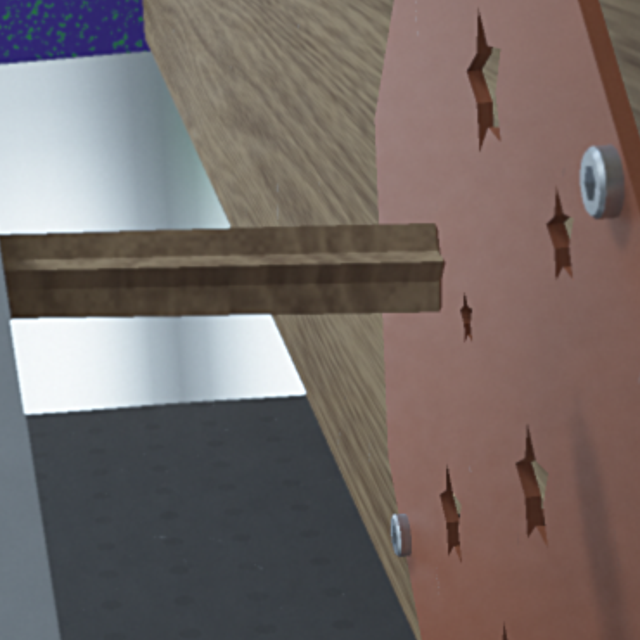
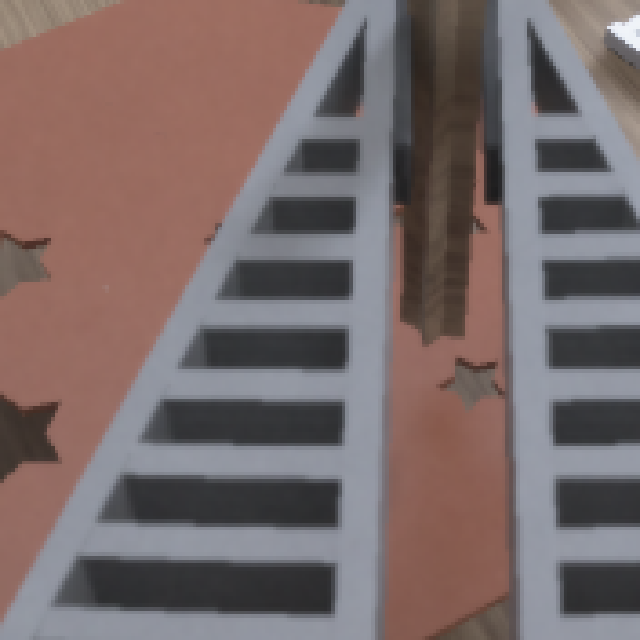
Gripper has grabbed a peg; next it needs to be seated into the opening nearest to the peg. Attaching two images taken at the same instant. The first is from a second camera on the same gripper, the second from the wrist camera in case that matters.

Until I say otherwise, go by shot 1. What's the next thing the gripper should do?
Swing the peg's back end 3° toward the bottom of the picture, pivoting on its tip. Twist it 9° anticlockwise, as seen from its back end. Move the peg 2.1 mm toward the top of the picture and 4.7 mm toward the viewer. Then guide it straight in.
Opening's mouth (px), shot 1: (560, 237)
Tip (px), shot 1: (437, 270)
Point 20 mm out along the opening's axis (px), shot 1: (334, 255)
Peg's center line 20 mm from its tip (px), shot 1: (220, 274)
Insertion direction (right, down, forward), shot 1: [0.99, -0.08, -0.11]
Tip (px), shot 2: (435, 323)
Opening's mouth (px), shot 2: (472, 382)
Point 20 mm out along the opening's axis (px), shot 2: (474, 286)
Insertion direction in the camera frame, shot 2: [0.03, 0.72, 0.70]
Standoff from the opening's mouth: 10.1 mm
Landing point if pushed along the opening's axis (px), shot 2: (436, 369)
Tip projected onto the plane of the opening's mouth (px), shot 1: (548, 261)
